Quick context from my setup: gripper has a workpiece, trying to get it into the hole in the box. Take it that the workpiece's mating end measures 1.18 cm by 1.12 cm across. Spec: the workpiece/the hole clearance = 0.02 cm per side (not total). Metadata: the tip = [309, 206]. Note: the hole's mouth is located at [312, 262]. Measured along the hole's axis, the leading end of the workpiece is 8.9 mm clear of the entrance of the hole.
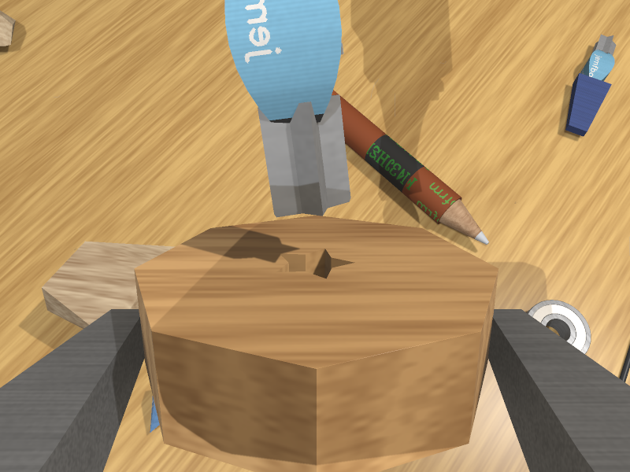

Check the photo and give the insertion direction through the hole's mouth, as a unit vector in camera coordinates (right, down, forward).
[0.00, 0.94, 0.33]

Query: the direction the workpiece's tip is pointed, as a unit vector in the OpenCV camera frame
[0.12, 0.94, 0.32]

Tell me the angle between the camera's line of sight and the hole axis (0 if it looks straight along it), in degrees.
68°

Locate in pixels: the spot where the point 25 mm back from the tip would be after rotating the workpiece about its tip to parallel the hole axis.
[308, 26]

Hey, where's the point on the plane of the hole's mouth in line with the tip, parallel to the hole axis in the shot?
[309, 262]

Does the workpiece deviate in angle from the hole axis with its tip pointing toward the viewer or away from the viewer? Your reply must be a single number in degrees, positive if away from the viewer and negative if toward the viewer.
0

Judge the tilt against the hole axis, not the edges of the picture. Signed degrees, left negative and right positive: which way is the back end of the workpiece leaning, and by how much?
-7°

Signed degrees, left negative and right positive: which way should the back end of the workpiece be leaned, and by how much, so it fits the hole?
+7°

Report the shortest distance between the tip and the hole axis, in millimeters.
0 mm
